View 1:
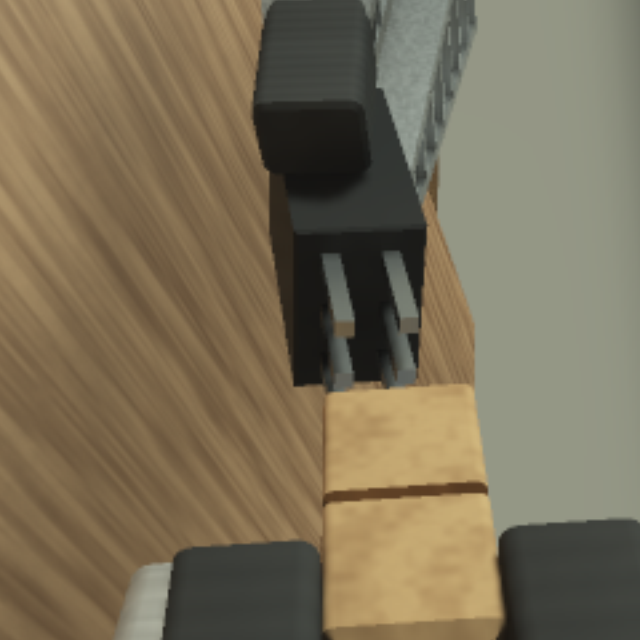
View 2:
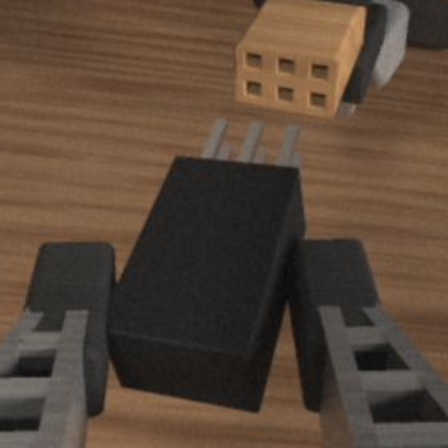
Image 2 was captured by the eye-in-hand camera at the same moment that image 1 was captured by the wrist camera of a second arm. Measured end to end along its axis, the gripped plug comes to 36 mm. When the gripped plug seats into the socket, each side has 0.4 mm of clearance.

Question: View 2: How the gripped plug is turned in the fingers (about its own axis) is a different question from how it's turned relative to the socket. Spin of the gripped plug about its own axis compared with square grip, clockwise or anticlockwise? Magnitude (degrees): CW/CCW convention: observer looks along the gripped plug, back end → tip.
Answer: anticlockwise, 10°
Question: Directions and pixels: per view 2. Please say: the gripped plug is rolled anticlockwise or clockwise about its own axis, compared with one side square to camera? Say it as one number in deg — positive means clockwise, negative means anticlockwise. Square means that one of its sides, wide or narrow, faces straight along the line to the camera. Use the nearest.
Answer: -21
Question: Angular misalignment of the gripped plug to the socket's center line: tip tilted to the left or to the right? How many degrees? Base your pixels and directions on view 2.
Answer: left, 6°
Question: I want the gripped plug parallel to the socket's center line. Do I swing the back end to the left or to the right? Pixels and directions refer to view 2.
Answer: left
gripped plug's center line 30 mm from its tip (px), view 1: (331,192)
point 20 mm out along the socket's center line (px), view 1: (394,328)
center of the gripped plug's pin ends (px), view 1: (374,379)
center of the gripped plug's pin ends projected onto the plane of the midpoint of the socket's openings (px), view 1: (379,477)
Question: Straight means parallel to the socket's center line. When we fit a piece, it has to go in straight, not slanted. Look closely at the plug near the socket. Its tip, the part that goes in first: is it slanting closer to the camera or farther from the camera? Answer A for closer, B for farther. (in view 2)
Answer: A
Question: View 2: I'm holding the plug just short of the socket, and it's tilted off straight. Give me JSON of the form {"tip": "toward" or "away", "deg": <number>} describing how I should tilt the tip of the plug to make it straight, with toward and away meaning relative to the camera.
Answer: {"tip": "away", "deg": 5}
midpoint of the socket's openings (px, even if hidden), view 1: (404,475)
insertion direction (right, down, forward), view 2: [0.33, -0.50, 0.80]
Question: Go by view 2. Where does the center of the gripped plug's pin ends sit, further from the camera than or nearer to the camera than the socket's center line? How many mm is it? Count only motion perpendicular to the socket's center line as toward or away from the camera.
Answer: further, 1.7 mm
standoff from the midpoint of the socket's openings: 12.6 mm
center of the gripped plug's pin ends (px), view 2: (259,139)
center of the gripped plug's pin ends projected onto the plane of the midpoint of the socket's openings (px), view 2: (284,91)
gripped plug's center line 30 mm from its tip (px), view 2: (195,322)
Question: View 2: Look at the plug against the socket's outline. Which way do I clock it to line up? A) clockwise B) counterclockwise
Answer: A
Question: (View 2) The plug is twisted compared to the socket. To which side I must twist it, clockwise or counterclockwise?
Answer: Clockwise
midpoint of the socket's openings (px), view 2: (284,81)
